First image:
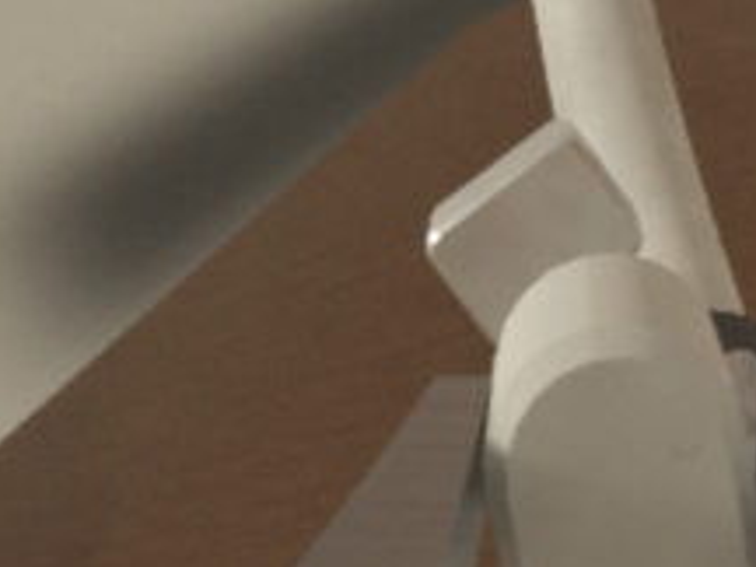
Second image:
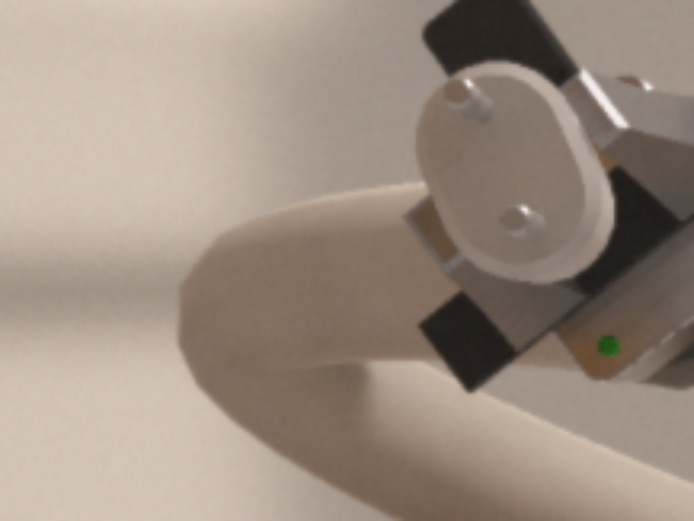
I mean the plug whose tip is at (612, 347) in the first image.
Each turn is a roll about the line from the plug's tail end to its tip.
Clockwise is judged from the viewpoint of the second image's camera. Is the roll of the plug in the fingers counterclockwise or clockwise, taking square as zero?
Clockwise
